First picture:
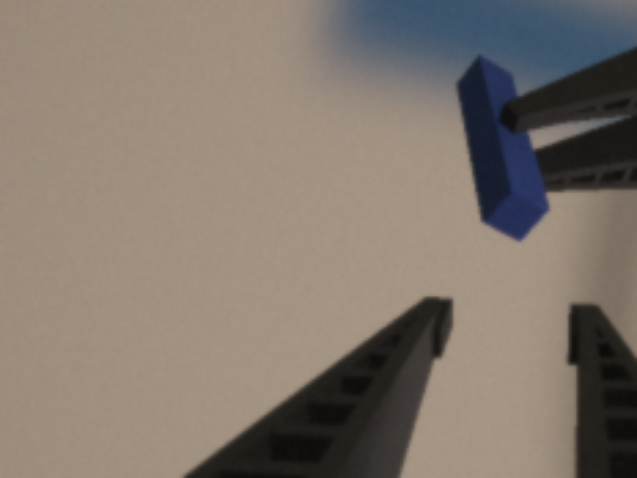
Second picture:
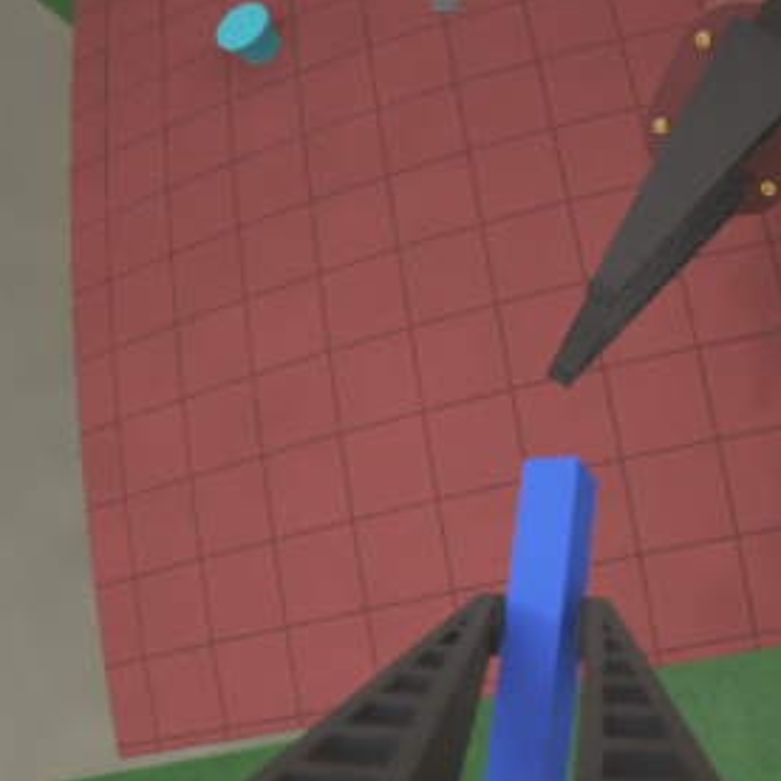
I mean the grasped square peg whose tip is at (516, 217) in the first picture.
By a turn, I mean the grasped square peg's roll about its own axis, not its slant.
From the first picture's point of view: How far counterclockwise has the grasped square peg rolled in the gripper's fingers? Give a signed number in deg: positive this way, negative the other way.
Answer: -20
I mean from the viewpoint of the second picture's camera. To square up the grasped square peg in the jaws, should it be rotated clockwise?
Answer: yes
